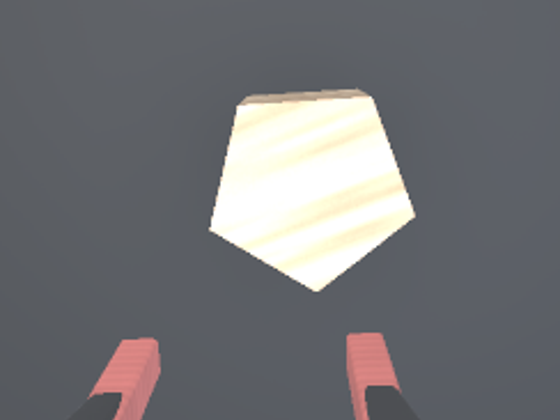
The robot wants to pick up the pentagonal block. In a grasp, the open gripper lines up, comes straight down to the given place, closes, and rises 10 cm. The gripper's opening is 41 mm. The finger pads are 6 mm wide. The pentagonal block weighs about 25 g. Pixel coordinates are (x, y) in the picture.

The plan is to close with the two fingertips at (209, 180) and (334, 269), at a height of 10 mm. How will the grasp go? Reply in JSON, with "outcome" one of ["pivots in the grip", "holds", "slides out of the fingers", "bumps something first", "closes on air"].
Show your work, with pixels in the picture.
Way in: clear.
The fingers overlap it by 19 mm from their tips.
Width at the pads: 32 mm
Once gripped, the pads press on it about 20° from head-on.
Weight: about 25 g
Center of mass: (308, 176), 18 mm horizontally from the middle of where it's gripped
The pads can hold that.
Answer: {"outcome": "holds"}
